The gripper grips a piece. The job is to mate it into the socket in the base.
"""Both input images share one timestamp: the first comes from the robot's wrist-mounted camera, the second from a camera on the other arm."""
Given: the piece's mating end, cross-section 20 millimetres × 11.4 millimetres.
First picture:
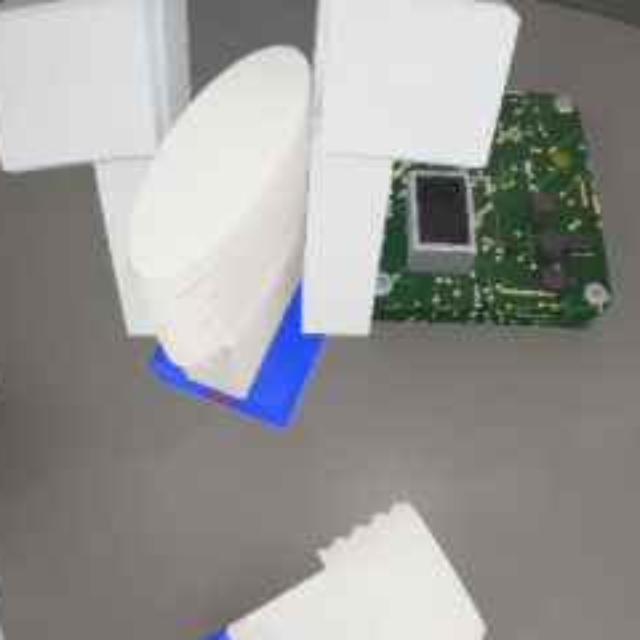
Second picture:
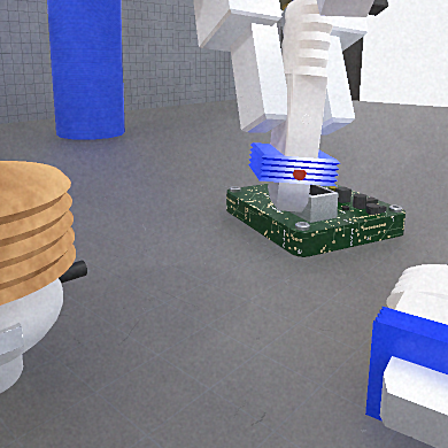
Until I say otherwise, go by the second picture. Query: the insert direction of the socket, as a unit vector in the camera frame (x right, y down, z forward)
[0.00, 0.98, 0.22]
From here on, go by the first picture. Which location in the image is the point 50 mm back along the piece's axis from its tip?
[237, 245]
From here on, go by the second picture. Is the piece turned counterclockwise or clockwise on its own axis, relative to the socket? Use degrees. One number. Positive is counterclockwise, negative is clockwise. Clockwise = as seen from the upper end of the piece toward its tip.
-22
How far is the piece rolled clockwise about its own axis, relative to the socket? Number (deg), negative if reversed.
22
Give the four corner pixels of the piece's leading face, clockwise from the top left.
[270, 199], [292, 200], [301, 212], [277, 210]
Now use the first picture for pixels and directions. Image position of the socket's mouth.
[442, 208]
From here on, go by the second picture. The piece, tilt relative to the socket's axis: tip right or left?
Left
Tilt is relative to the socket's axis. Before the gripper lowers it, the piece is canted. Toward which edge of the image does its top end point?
Right
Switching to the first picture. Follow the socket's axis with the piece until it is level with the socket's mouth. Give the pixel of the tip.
[259, 370]
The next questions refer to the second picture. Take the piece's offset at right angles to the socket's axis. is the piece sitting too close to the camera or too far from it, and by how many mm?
too close to the camera, 63 mm
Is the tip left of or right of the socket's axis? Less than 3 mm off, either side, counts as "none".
Left
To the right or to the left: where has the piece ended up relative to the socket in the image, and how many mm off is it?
To the left, 10 mm
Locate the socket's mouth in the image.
[309, 188]
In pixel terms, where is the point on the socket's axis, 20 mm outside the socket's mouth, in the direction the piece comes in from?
[311, 150]
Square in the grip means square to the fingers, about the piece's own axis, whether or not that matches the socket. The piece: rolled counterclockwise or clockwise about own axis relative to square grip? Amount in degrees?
Clockwise, 22 degrees
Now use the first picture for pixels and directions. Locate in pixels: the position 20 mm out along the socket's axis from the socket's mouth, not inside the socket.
[453, 164]
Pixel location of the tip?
[253, 356]
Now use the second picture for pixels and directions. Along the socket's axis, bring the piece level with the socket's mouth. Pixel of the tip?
[284, 231]
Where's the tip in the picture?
[285, 205]
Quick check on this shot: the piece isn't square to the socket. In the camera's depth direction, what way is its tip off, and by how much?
Toward the camera, 4°
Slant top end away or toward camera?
toward
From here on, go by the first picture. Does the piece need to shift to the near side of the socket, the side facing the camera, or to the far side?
far
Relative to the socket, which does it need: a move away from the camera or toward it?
away
